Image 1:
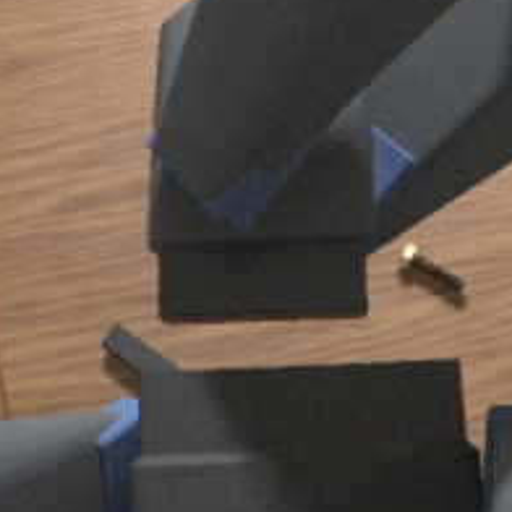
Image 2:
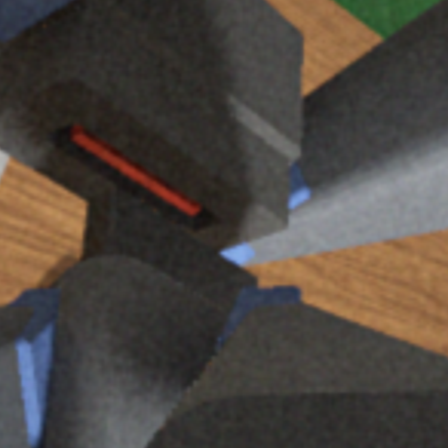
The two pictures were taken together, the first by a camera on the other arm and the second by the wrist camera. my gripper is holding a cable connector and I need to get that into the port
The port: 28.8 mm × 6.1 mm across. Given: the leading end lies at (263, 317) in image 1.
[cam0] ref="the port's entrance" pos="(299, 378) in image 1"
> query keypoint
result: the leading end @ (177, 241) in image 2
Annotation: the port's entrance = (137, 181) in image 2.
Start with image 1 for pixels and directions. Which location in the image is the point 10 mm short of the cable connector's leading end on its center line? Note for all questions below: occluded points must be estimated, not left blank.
(261, 246)

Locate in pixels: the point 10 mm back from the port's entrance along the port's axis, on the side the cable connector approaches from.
(296, 307)

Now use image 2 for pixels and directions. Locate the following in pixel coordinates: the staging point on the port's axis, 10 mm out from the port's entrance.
(130, 249)

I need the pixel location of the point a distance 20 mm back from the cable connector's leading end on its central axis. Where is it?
(168, 388)

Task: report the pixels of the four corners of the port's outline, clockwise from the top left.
(41, 137), (74, 121), (226, 220), (193, 233)

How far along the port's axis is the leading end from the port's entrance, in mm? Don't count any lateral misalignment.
8 mm

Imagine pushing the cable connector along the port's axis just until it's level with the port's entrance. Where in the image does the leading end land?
(182, 188)

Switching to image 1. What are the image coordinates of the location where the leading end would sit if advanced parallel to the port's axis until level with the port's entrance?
(265, 375)

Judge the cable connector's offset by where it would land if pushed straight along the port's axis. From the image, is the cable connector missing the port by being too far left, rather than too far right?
Yes

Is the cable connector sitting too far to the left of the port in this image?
Yes

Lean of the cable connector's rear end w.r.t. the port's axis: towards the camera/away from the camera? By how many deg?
Towards, 1 degree

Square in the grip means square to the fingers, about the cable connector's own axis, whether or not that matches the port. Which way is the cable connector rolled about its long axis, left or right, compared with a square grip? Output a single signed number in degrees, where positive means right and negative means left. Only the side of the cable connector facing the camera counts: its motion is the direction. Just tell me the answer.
31

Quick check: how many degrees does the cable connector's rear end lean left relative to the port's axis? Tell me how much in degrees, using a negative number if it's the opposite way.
0

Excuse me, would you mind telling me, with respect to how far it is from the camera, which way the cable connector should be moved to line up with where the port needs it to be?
Farther from the camera

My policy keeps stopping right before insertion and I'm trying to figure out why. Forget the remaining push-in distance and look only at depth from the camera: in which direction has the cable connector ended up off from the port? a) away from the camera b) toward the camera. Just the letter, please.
b

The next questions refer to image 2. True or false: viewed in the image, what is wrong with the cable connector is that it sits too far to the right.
True

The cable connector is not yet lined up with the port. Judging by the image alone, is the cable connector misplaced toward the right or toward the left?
Toward the right

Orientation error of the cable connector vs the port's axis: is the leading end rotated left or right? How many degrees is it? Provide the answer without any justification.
Left, 1 degree
